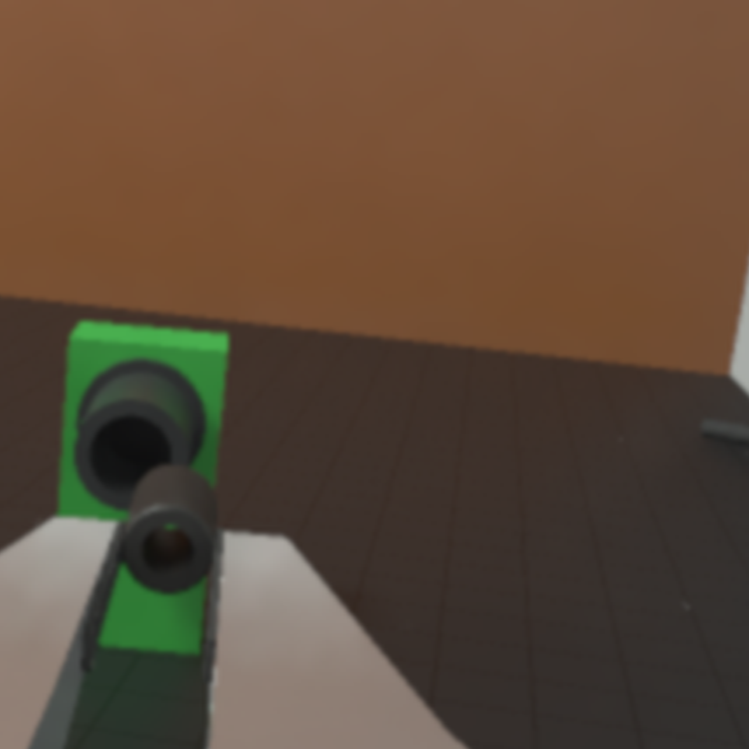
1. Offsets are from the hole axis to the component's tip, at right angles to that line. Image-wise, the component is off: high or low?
High
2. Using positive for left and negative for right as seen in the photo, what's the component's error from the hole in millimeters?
-8.2 mm
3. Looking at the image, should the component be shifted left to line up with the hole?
Yes
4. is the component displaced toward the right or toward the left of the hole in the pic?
toward the right
